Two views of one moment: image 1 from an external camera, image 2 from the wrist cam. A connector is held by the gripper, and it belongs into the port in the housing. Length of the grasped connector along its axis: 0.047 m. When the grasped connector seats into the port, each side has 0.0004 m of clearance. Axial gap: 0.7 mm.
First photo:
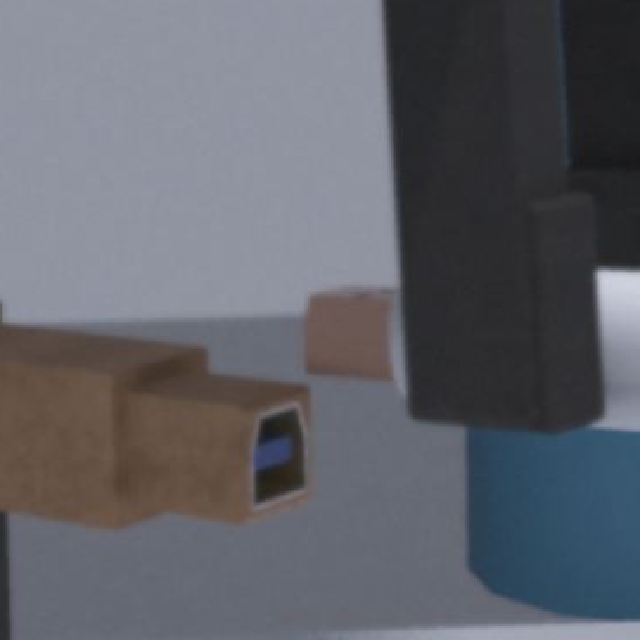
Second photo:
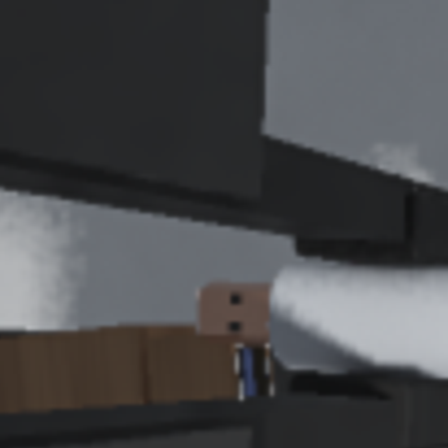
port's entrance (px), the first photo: [278, 454]
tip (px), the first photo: [329, 328]
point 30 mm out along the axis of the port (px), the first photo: [580, 499]
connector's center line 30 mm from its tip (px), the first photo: [604, 348]
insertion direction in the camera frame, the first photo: [-0.73, -0.06, 0.69]
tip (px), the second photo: [213, 312]
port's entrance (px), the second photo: [253, 371]
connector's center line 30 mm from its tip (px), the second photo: [424, 322]
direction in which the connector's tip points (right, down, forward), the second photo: [-0.93, -0.05, 0.36]
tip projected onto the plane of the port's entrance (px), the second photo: [208, 312]
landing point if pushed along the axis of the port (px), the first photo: [323, 327]
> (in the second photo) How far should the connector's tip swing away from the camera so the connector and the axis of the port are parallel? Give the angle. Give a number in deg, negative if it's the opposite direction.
-4.0
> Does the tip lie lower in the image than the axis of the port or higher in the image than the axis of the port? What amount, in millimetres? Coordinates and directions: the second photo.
higher, 8 mm
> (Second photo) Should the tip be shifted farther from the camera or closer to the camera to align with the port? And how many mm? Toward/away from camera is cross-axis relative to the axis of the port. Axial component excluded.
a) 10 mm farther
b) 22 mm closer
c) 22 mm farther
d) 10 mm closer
a
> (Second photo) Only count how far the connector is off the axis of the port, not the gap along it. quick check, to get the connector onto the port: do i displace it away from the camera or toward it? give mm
away from the camera, 10 mm
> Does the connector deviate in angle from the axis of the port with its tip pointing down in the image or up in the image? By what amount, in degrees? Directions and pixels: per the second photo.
up, 7.8°
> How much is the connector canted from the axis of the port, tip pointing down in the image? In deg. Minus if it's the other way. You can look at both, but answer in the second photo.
-7.8
